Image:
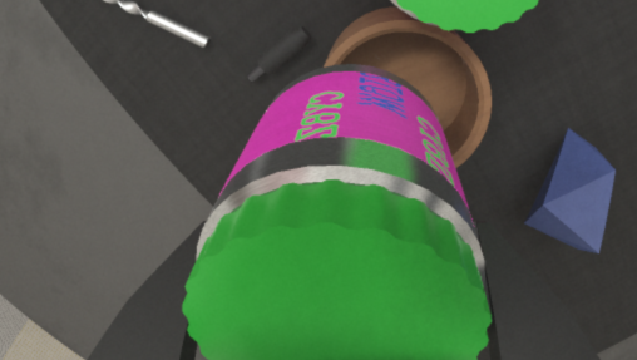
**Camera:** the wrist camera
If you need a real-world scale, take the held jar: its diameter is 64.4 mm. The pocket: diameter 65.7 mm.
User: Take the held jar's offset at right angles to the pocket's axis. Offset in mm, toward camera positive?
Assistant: -1 mm
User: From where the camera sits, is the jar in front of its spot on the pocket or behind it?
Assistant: behind
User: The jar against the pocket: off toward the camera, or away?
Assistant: away
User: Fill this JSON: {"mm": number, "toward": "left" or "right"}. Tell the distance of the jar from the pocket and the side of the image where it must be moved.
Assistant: {"mm": 20, "toward": "right"}
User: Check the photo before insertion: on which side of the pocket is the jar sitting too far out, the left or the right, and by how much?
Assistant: The left, 20 mm
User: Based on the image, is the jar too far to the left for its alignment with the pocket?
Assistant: Yes
